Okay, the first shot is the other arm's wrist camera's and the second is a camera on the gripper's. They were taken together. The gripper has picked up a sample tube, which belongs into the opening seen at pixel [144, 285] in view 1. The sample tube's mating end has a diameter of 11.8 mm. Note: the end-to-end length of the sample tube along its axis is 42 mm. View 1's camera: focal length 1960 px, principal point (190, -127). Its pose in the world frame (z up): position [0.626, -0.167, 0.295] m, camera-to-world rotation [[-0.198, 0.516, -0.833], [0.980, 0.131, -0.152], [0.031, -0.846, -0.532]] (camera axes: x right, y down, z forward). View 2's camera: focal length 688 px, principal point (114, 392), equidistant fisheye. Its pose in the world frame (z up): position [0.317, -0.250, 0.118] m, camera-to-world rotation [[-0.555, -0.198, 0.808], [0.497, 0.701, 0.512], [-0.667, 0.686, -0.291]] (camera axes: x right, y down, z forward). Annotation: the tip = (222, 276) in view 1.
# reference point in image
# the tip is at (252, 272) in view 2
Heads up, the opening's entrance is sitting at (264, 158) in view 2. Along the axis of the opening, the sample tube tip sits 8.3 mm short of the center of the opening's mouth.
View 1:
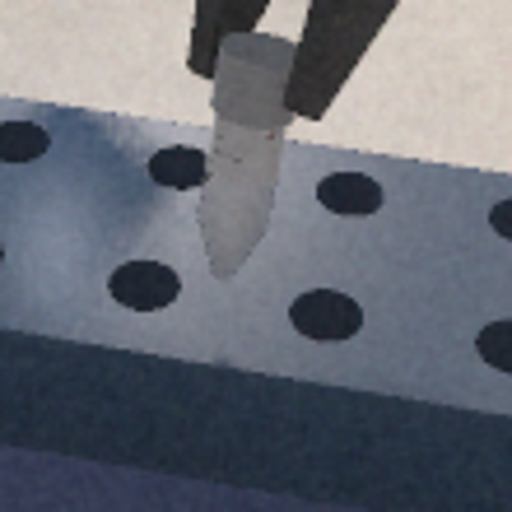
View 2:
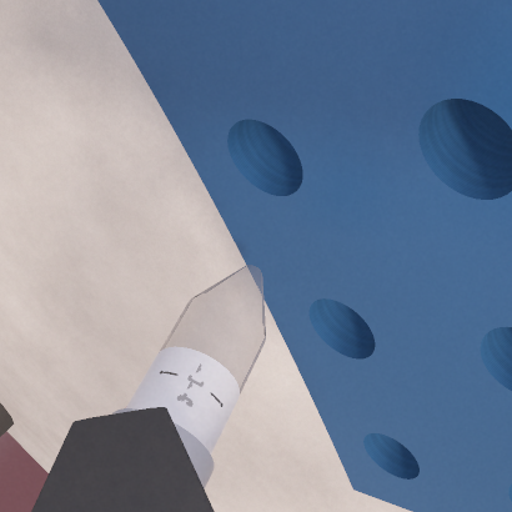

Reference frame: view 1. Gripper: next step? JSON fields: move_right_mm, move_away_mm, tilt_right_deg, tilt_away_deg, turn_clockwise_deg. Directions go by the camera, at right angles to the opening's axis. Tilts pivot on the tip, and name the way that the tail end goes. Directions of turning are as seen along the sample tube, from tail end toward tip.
{"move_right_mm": -13.1, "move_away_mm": 5.9, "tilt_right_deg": -7, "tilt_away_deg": -14, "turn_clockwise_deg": 0}
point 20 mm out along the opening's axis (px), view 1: (146, 196)
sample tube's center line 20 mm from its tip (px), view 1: (242, 169)
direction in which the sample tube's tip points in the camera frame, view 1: [-0.16, 0.94, 0.31]
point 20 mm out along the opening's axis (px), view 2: (172, 243)
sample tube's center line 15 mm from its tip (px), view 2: (212, 348)
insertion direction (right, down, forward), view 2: [0.67, -0.69, 0.29]
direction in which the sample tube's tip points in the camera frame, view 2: [0.46, -0.76, 0.45]
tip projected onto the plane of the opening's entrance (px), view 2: (284, 238)
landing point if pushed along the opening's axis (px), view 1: (220, 313)
